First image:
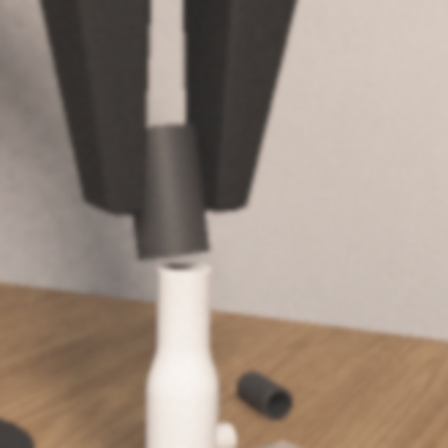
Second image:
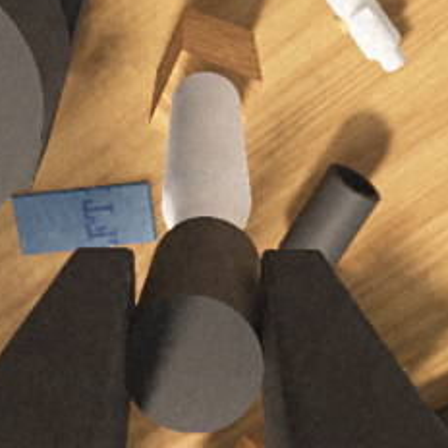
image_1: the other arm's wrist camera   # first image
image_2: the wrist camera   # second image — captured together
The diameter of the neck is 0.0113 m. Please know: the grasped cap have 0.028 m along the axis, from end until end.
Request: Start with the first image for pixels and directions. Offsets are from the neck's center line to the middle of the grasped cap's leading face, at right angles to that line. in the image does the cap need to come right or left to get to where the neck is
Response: right
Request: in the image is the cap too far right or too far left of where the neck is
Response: too far left
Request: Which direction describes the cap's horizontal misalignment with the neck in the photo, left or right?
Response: Left
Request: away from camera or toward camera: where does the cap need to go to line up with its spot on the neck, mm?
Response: toward camera, 4.5 mm
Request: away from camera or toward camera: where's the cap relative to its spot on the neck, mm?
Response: away from camera, 4.5 mm
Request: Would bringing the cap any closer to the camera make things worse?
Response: No
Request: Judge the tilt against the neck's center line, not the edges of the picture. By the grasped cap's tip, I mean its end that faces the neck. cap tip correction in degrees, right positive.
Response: -8
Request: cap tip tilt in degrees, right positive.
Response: 8
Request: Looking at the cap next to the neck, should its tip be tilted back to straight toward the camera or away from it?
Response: Its tip should be tilted back away from the camera.
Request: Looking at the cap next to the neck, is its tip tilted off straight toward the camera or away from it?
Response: Its tip is tilted off toward the camera.
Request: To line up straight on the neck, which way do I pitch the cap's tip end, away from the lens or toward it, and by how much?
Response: Away from the lens, 9°
